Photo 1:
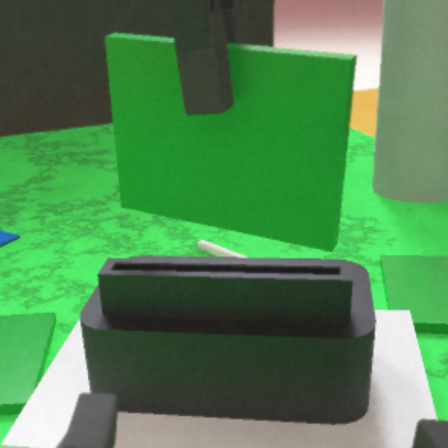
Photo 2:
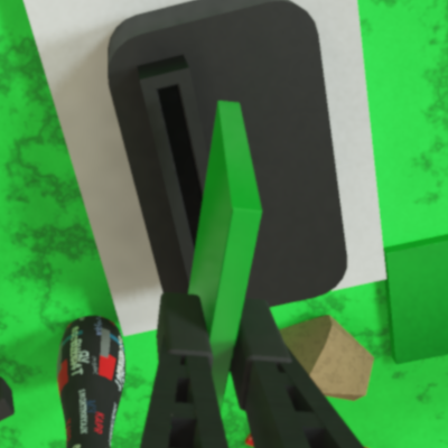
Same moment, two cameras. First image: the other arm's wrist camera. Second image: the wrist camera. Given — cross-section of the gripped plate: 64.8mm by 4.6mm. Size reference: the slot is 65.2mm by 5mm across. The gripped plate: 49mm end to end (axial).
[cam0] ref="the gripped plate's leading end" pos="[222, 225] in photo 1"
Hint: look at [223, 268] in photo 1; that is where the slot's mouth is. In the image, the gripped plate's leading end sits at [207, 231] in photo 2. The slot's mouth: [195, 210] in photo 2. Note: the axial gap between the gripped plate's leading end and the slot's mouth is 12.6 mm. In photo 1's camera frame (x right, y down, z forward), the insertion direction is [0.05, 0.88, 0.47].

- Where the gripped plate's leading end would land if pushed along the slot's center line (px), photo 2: [201, 208]
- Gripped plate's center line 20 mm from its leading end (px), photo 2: [210, 279]
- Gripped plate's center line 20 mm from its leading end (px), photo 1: [222, 157]
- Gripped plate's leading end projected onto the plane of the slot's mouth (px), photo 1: [223, 266]
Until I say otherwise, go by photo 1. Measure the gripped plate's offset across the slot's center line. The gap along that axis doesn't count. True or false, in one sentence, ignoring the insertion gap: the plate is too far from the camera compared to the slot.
True, it is too far from the camera.
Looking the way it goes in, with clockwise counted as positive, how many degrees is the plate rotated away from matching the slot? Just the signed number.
+19
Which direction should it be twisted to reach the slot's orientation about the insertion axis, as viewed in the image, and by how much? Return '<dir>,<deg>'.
counterclockwise,19
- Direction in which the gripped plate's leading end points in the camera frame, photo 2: [0.07, -0.47, 0.88]
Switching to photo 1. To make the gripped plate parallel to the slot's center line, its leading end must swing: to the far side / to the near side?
Near side
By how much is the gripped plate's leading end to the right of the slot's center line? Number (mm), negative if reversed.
0.2
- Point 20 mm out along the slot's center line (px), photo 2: [205, 247]
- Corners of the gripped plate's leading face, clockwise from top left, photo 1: [121, 207], [129, 201], [337, 244], [332, 252]
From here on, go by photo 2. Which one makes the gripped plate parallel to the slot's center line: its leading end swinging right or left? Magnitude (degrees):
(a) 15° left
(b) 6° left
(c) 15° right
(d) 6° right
b
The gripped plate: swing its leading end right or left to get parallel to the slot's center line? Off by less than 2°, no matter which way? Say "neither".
Left
